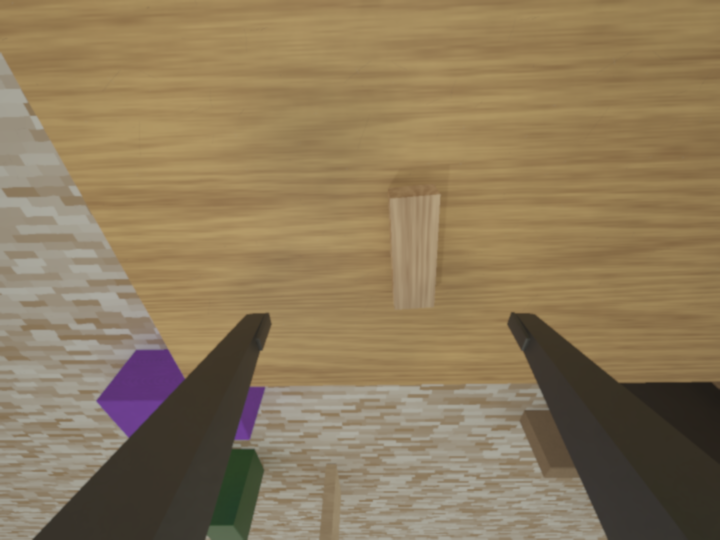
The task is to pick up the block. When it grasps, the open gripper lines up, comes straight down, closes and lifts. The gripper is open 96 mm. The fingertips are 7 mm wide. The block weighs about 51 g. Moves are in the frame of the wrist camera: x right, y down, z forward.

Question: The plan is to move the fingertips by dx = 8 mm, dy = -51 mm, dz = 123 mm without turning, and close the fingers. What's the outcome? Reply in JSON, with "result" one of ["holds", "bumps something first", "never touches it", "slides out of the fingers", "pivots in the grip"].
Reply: {"result": "holds"}

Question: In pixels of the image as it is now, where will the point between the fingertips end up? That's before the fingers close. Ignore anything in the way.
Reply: (384, 231)

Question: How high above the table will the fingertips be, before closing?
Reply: 11 mm

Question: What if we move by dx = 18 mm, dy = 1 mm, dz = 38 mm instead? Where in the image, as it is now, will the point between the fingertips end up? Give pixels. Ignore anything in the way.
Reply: (415, 307)

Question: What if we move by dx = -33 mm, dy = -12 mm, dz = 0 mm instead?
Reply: (306, 287)
